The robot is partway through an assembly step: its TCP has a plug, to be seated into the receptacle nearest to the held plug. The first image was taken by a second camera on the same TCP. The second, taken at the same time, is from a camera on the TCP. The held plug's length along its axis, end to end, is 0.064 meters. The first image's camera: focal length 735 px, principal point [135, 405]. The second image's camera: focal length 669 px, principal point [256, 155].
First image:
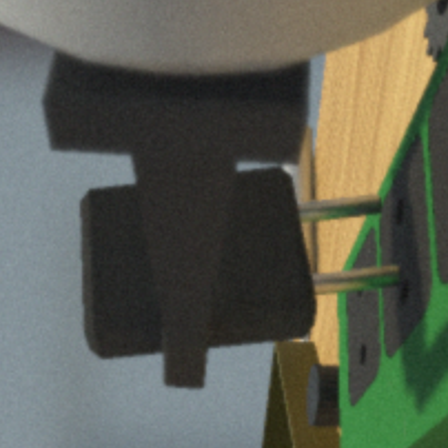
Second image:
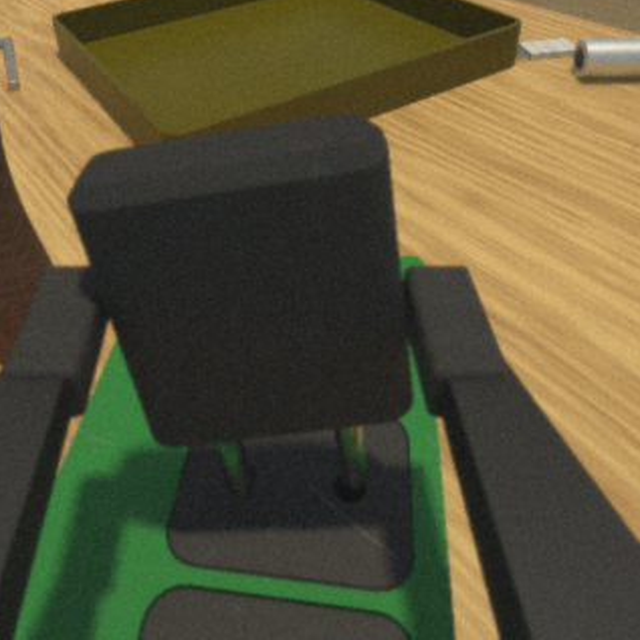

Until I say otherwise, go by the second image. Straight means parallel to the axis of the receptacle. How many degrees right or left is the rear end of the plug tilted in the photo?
7.0° left.
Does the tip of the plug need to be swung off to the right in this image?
No.
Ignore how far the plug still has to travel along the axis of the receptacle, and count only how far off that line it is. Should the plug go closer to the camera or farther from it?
Farther
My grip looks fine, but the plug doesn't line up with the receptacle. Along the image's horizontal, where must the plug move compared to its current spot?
To the left of it.
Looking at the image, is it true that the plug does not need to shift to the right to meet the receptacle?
Yes
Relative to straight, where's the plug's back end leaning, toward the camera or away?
It's leaning away from the camera.
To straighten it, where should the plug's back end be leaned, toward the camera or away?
It should be leaned toward the camera.
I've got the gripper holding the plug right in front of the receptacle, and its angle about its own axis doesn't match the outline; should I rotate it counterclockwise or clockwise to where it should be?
Rotate it 8.8° clockwise.
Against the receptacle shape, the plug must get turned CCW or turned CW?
CW
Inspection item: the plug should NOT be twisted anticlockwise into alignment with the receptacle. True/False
True
